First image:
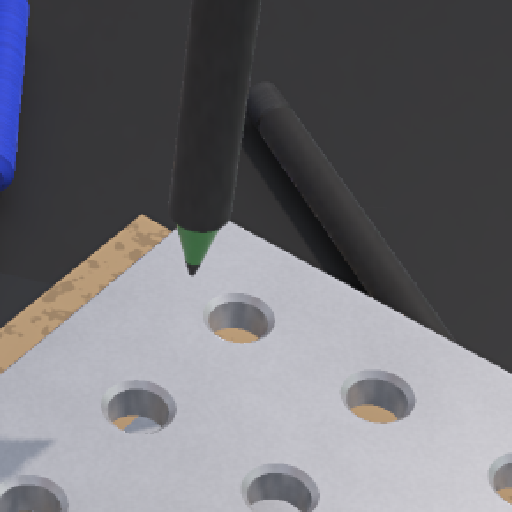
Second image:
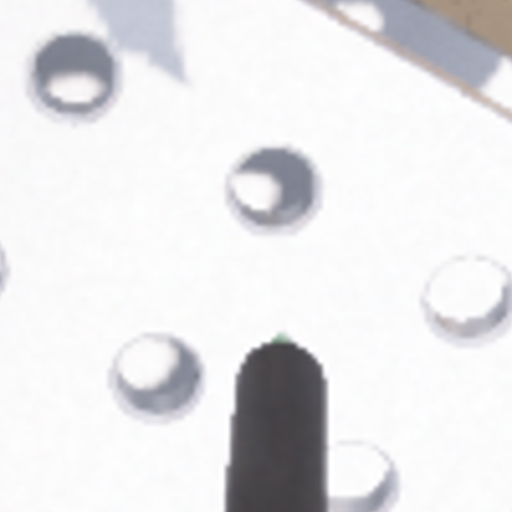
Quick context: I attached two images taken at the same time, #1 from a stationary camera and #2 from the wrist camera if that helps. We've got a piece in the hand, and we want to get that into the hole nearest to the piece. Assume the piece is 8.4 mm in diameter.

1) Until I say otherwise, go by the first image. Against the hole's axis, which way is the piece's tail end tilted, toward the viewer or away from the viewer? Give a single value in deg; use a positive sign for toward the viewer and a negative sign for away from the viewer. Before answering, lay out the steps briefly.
If it were straight, the piece would be seen about 48° from end-on
It's seen about 44° from end-on
Its tail end leans 48 - 44 = 4° toward the viewer, so its leading end points away from the viewer
Final answer: 4
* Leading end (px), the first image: [191, 274]
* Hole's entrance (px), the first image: [138, 406]
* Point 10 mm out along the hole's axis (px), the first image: [143, 358]
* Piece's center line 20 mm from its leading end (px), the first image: [205, 167]
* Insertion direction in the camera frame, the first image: [-0.01, 0.72, 0.69]
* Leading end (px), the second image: [282, 333]
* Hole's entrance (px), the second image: [274, 190]
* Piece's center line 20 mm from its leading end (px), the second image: [279, 419]
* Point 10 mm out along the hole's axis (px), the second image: [277, 220]
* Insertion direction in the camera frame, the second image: [-0.01, -0.19, 0.98]
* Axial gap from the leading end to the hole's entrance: 27.6 mm
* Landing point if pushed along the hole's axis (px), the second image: [272, 239]
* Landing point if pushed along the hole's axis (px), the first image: [175, 412]
